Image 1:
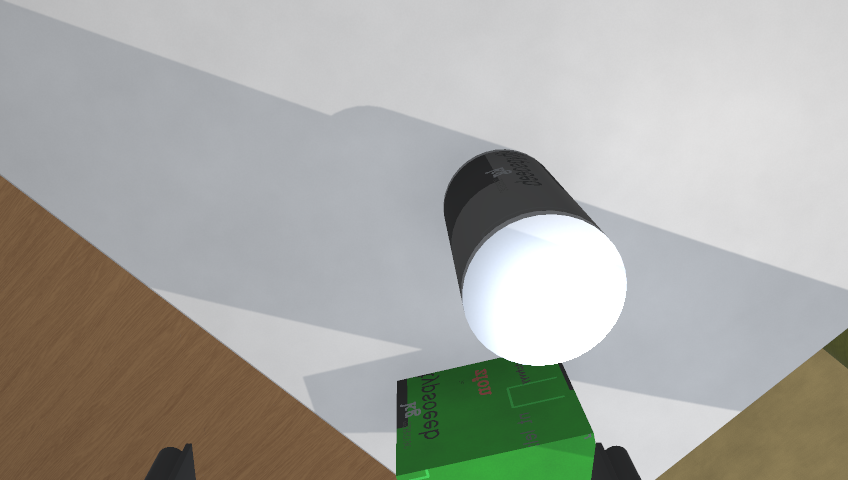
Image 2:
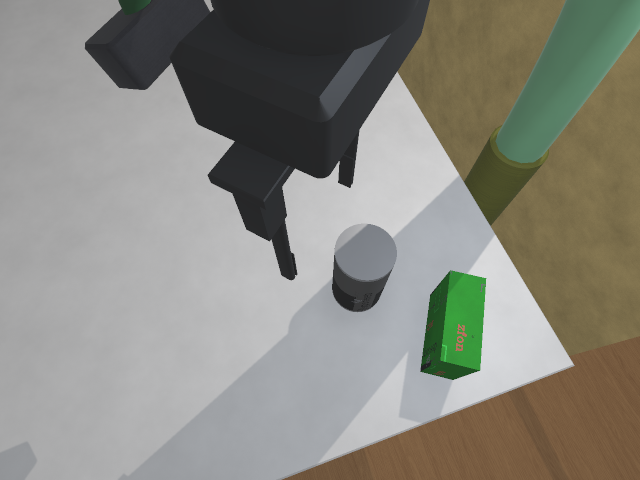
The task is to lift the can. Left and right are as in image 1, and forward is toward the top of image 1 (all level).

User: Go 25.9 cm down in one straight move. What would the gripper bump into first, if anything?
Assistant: The can
